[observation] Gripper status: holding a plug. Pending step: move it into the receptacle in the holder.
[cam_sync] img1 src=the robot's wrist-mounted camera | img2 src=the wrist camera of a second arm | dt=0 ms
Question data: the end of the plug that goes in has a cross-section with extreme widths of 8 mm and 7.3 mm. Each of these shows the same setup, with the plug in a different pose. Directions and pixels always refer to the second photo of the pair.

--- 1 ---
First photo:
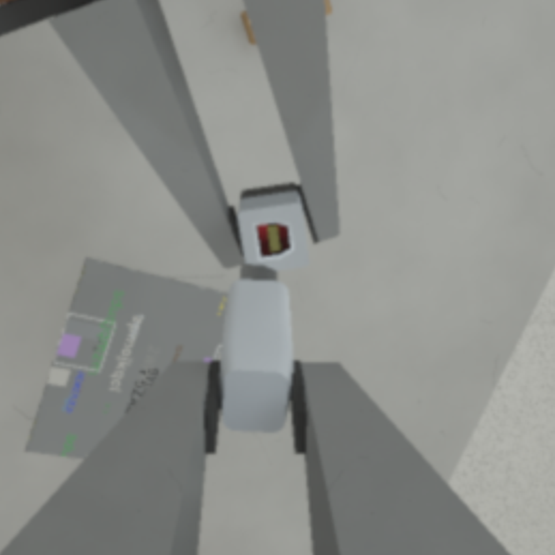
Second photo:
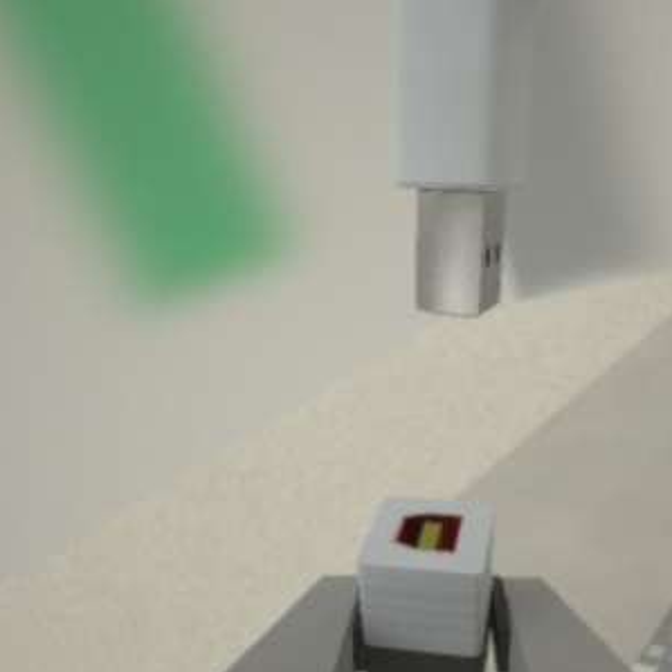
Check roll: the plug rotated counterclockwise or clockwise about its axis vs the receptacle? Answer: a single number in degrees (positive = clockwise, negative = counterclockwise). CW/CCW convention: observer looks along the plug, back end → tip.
11

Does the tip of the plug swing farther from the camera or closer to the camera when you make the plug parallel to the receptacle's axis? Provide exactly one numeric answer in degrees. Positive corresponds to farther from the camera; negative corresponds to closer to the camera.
4

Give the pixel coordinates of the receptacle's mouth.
(429, 531)

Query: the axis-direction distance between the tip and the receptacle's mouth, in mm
30

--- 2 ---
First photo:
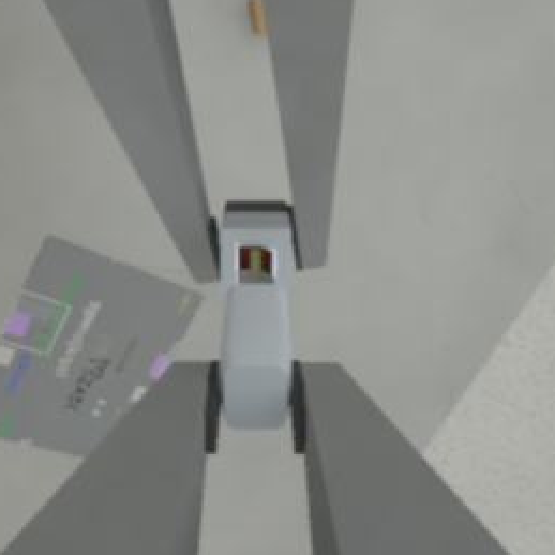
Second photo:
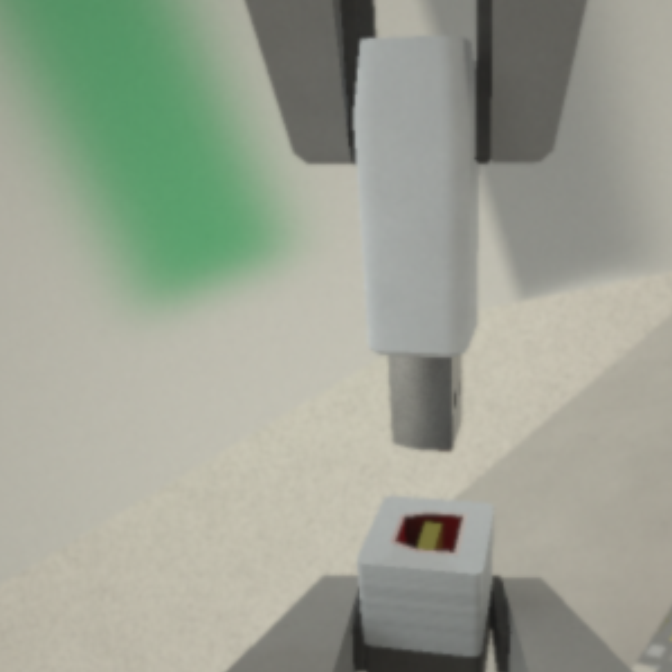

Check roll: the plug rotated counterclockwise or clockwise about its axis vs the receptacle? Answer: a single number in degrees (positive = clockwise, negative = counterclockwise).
0

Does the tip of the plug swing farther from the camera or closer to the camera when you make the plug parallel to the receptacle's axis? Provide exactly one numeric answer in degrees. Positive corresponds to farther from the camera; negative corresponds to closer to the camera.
0

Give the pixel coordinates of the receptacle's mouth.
(429, 531)

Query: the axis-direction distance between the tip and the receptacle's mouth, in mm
14

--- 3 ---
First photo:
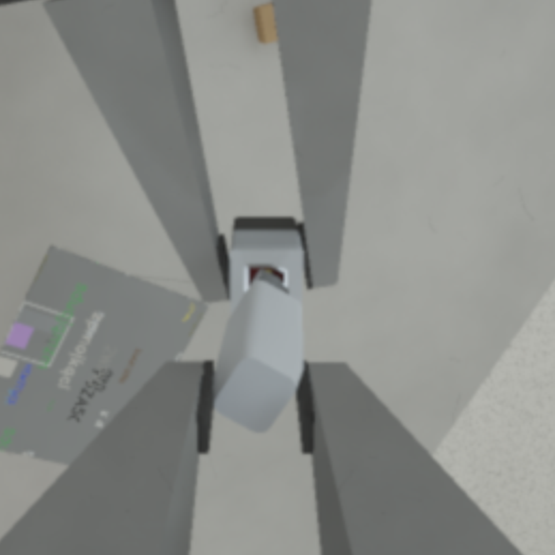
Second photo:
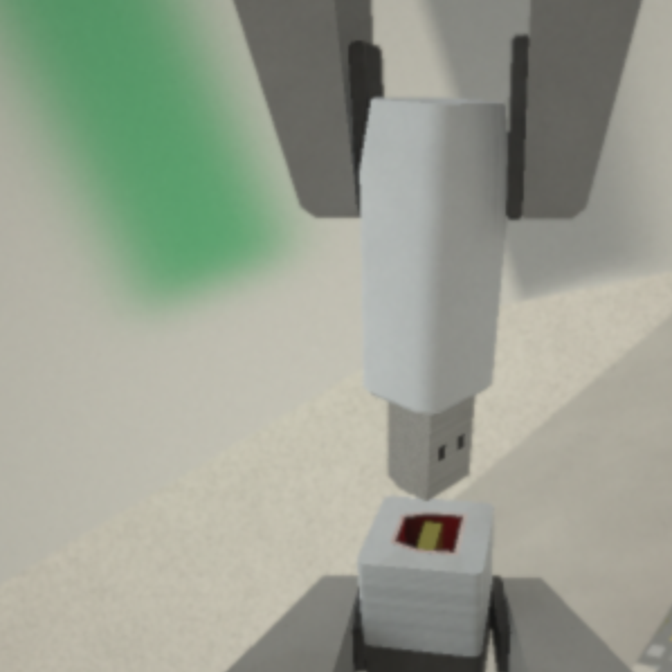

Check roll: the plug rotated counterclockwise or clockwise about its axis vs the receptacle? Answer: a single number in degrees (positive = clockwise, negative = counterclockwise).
30

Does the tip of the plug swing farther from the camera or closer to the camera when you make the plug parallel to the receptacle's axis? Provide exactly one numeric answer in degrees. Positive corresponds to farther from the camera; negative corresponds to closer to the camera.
-2

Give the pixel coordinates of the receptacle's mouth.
(429, 531)

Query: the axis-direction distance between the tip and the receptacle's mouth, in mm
9
